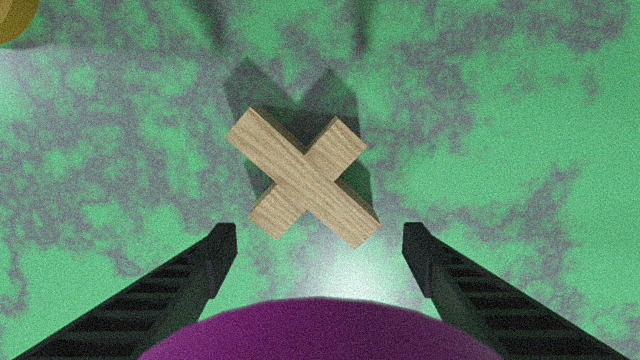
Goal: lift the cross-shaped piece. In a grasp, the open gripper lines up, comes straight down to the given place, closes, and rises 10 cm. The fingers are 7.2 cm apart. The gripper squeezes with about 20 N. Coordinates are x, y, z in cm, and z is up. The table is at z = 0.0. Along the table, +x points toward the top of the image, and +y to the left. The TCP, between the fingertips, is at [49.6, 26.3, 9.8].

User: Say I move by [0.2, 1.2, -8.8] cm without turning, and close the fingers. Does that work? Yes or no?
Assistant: Yes

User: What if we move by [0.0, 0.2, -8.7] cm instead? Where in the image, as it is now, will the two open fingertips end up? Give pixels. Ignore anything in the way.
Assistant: [265, 184] and [369, 183]

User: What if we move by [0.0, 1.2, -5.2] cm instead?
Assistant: [238, 200] and [360, 200]

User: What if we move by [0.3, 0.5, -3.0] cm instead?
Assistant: [240, 208] and [378, 207]

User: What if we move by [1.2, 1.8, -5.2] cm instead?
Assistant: [226, 179] and [349, 179]

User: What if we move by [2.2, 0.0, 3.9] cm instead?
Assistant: [201, 228] and [438, 227]

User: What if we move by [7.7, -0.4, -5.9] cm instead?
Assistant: [261, 62] and [392, 62]

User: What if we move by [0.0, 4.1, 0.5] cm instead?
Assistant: [135, 244] and [306, 243]

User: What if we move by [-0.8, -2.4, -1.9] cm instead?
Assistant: [294, 237] and [439, 236]
